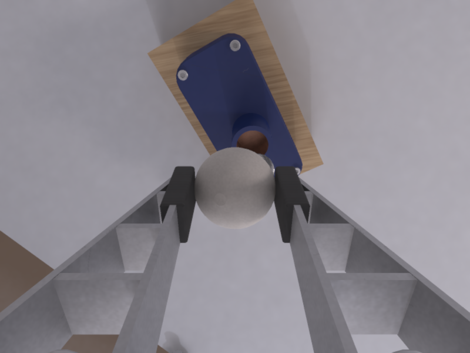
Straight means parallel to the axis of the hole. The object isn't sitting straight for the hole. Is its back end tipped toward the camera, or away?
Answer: Toward
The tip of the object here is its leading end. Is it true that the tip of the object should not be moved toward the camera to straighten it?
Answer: No
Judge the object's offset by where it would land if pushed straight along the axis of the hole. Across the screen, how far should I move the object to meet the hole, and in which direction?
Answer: 1.3 mm to the left
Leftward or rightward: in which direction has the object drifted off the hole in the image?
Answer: Rightward
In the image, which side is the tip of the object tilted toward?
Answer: Right
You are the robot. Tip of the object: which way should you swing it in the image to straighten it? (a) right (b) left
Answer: b
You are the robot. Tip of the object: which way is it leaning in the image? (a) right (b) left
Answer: a
